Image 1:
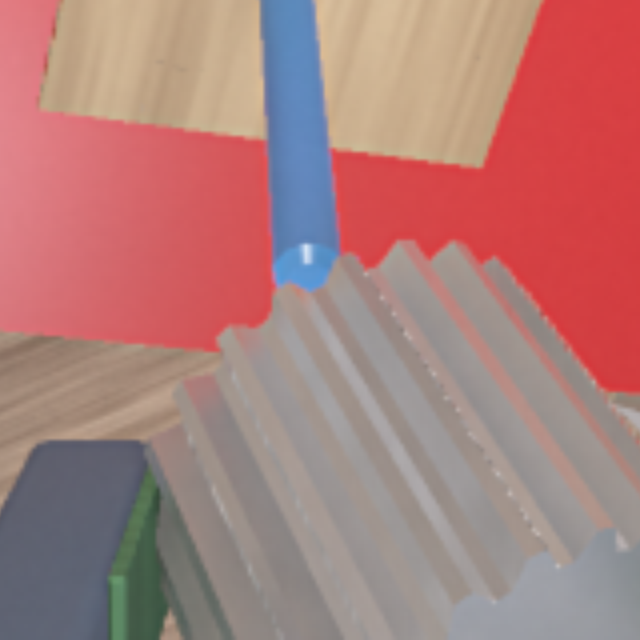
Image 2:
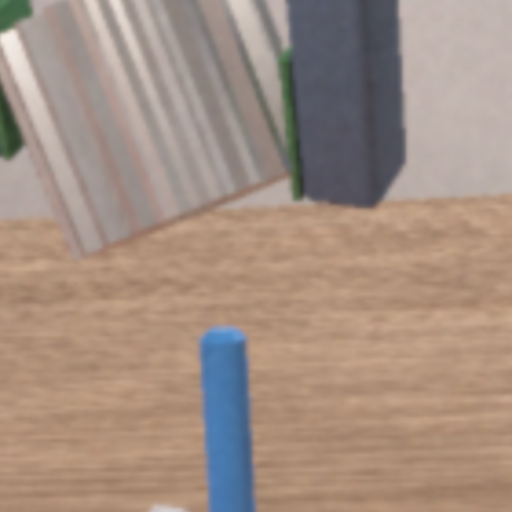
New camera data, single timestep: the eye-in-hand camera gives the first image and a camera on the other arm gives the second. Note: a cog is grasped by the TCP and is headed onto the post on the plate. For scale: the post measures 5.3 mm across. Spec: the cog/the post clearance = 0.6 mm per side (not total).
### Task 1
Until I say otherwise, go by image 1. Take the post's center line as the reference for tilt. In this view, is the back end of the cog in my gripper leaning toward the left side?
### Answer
No

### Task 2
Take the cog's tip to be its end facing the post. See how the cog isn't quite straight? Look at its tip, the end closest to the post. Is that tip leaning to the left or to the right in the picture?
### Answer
Left

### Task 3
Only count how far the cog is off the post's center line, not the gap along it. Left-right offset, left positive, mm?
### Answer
-1.9 mm

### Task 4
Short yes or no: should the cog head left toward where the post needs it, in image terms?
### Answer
Yes
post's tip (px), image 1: [308, 280]
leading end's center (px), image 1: [347, 422]
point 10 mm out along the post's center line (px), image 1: [317, 389]
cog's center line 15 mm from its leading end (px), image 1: [452, 607]
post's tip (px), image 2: [222, 329]
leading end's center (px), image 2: [200, 210]
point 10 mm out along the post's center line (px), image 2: [217, 238]
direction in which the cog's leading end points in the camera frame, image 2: [0.37, 0.92, 0.15]
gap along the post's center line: 13.0 mm
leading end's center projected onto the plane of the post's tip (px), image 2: [207, 329]
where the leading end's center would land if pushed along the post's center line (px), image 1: [333, 278]
